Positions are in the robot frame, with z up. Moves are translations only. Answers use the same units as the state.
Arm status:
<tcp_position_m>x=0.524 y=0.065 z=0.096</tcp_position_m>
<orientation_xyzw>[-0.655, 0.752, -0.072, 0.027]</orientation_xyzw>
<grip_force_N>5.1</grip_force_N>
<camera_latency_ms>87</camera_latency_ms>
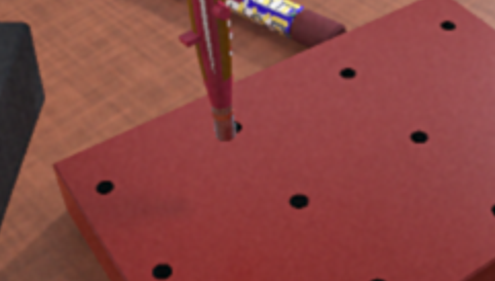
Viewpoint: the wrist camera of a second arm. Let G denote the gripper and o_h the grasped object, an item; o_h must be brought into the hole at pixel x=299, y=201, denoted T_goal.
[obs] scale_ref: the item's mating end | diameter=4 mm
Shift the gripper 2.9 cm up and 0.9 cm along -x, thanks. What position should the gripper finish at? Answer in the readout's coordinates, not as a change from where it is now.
x=0.515 y=0.065 z=0.125

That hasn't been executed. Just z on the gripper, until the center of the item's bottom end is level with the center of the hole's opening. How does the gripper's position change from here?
x=0.000 y=0.000 z=-0.021

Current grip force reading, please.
5.1 N
